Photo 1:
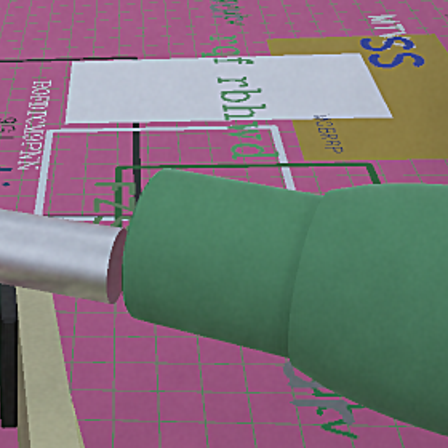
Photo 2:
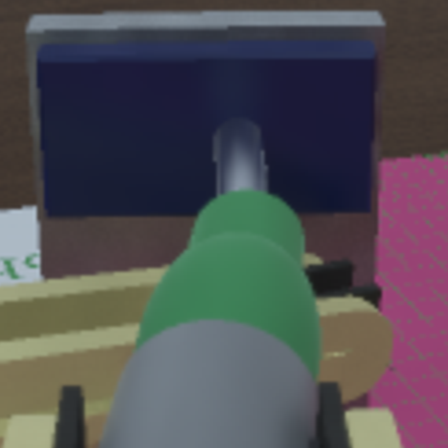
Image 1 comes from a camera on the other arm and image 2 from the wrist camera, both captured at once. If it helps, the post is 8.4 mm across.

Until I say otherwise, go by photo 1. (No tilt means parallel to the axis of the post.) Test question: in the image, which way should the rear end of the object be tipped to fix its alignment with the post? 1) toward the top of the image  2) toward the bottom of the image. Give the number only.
1
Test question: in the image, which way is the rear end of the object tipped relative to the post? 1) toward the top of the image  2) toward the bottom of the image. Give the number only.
2
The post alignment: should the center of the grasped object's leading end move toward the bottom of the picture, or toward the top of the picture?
Down
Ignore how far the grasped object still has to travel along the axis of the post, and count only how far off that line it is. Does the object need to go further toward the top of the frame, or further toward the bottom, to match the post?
Further toward the bottom
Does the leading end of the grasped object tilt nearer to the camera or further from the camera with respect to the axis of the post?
Further
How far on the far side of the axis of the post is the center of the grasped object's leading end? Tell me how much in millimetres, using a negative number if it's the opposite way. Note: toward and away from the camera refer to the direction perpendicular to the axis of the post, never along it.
-2.3
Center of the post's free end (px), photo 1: (118, 266)
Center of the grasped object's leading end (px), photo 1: (151, 243)
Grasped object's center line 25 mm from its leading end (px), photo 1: (401, 297)
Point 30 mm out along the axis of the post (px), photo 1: (414, 317)
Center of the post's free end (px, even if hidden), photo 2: (248, 253)
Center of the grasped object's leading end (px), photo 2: (248, 241)
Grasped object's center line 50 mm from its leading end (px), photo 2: (215, 422)
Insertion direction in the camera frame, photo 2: [-0.02, -0.45, 0.89]
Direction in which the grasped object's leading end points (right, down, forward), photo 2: [0.09, -0.44, 0.89]
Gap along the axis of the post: 3.7 mm
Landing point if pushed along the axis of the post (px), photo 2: (247, 230)
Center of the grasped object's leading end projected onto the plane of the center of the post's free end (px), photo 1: (117, 237)
